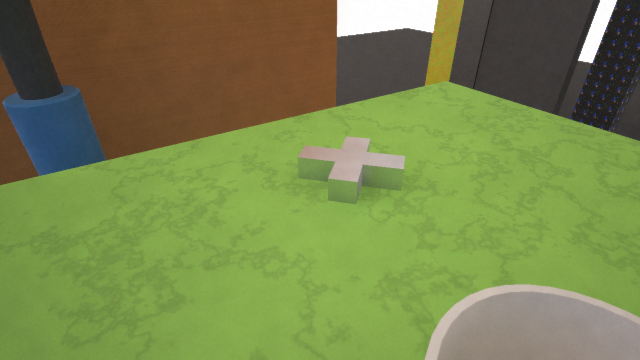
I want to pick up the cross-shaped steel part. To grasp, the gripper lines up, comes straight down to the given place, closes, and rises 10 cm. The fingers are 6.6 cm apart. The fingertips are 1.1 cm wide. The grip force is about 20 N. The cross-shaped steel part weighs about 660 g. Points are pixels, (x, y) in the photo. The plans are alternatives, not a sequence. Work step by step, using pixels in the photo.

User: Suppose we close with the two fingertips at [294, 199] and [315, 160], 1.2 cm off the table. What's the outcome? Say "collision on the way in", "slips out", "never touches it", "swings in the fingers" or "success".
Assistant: Way in: a finger hits the cross-shaped steel part at [310, 151].
Answer: collision on the way in

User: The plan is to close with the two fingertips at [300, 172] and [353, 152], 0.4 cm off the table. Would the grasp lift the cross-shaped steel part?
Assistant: Way in: a finger hits the cross-shaped steel part at [357, 138].
Answer: No
